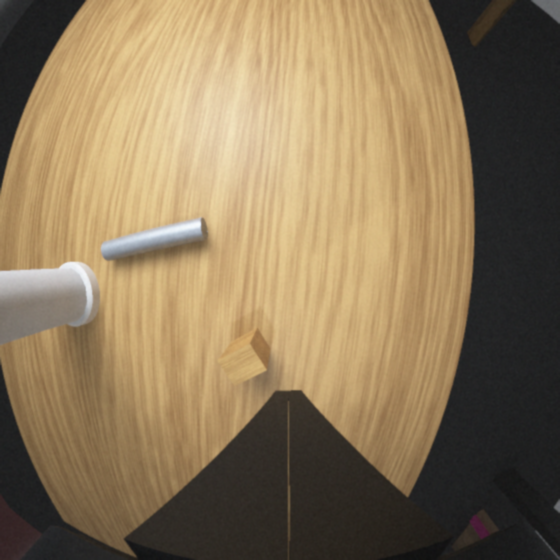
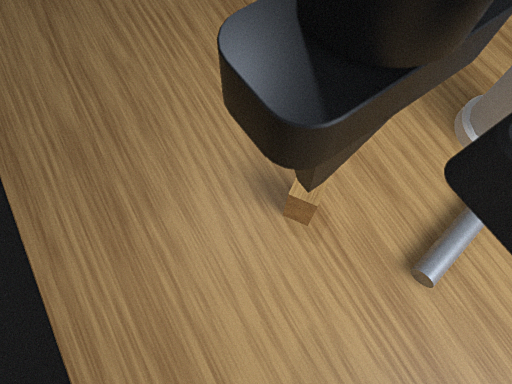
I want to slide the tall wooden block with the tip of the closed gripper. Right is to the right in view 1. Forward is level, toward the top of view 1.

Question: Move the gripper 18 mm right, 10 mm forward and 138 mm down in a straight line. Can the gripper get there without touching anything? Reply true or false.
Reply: true
